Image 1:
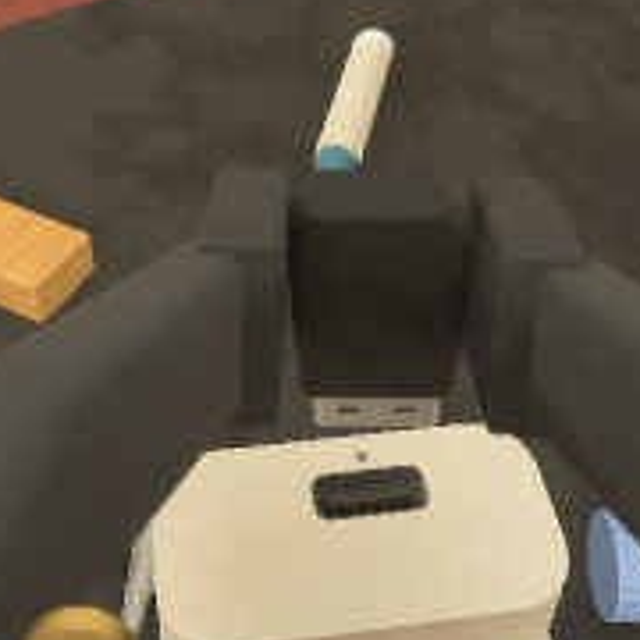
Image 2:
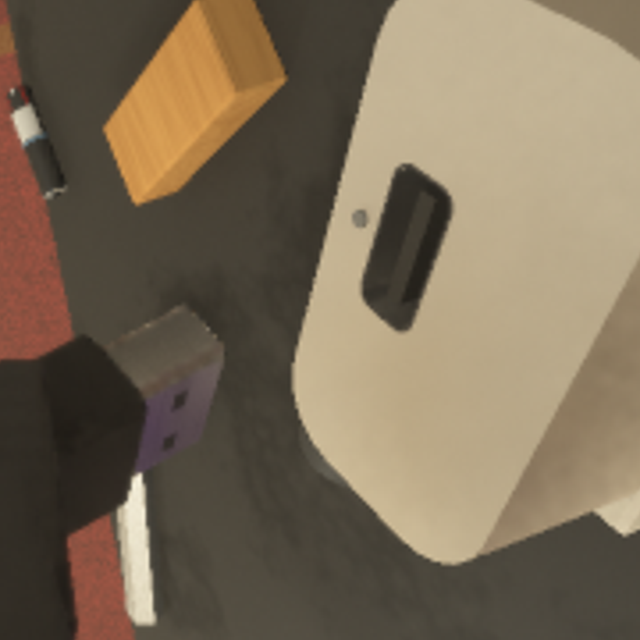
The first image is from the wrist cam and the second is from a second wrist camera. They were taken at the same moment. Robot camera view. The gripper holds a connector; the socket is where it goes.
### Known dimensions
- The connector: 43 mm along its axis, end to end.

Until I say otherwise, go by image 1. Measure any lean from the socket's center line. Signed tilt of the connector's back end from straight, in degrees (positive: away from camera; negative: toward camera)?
-8.3°
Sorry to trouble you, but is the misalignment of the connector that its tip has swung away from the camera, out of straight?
Yes
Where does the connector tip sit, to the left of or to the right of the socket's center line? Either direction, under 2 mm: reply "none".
none
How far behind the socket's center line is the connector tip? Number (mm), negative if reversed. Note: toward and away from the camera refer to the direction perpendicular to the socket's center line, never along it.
-5.1
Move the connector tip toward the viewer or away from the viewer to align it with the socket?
away
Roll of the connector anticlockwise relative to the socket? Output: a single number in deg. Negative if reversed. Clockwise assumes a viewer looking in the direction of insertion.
-10.0
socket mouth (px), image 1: (369, 492)
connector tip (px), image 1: (376, 405)
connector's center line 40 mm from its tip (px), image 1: (377, 211)
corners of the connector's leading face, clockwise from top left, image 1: (315, 383), (435, 383), (438, 427), (314, 428)
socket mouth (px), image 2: (403, 251)
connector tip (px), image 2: (190, 376)
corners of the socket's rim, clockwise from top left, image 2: (400, 159), (455, 198), (405, 336), (359, 296)
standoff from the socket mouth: 27.5 mm
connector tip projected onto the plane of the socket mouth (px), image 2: (430, 291)
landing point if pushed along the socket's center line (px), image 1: (364, 520)
